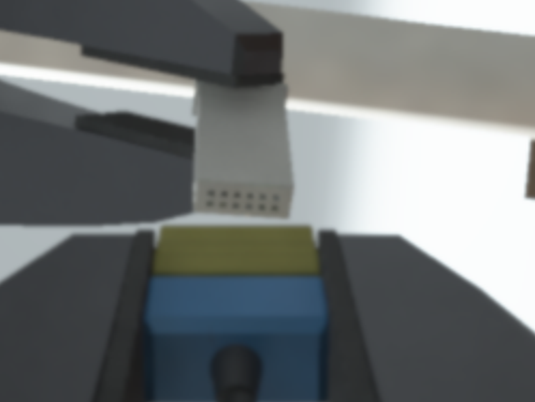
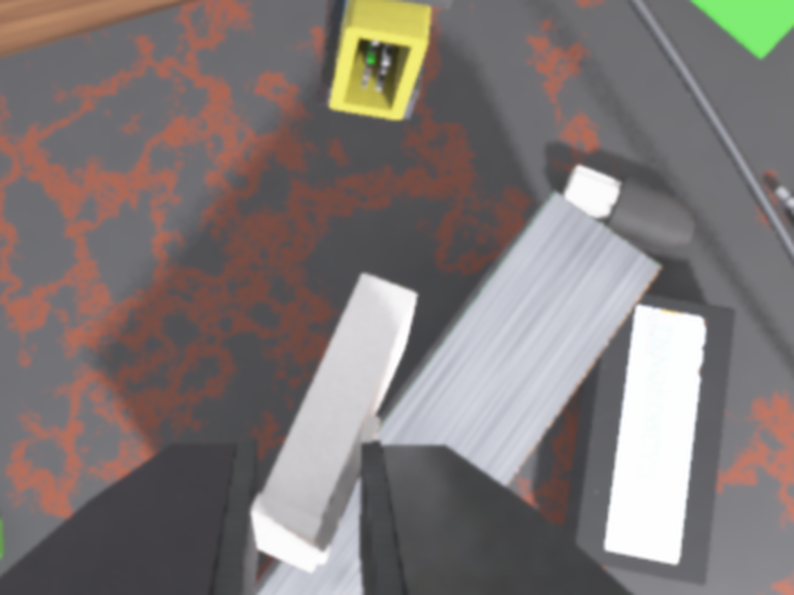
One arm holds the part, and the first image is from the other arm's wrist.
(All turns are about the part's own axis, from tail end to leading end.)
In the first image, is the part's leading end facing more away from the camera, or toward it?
toward

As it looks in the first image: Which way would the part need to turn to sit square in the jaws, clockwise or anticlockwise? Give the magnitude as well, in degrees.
clockwise, 0.8 degrees
